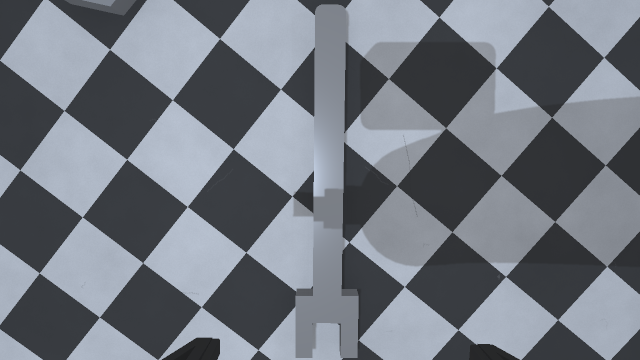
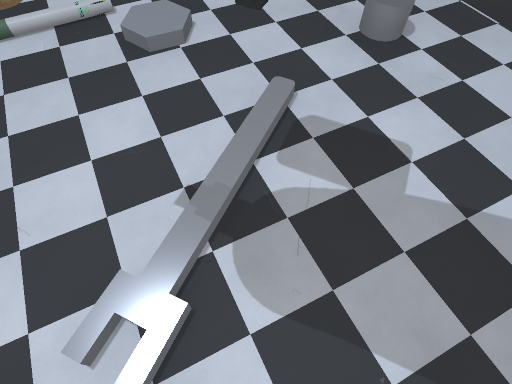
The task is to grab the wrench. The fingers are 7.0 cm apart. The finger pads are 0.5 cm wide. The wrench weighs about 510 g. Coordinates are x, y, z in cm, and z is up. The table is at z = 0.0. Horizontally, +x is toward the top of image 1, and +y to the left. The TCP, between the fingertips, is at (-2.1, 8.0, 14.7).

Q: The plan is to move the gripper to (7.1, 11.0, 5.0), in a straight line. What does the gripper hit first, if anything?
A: Nothing

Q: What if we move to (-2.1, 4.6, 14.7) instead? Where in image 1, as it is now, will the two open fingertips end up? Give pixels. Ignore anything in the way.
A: (342, 345) and (588, 350)

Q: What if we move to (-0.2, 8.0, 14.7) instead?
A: (218, 279) and (471, 285)
